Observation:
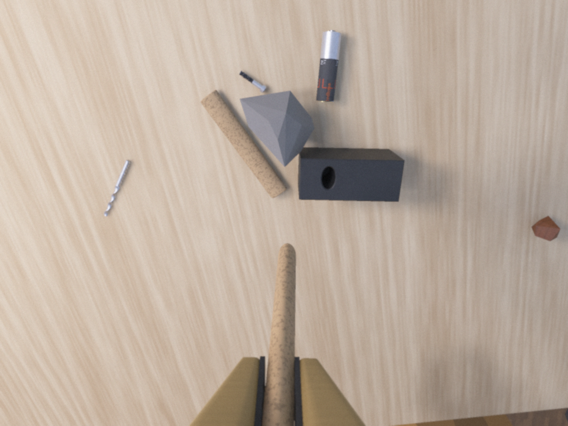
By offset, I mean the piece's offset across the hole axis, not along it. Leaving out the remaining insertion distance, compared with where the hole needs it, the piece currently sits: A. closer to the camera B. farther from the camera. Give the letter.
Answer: B

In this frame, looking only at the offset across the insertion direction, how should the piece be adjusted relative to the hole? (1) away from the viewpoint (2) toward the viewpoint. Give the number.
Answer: 2

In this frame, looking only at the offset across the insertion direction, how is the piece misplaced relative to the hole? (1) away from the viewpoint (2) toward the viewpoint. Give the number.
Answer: 1

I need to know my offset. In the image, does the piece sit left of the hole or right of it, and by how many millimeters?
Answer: Left of it, 33.7 mm

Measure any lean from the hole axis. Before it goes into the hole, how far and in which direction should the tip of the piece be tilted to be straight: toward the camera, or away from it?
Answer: 4° away from the camera

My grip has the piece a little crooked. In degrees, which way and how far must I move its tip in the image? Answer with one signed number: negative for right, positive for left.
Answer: 2°
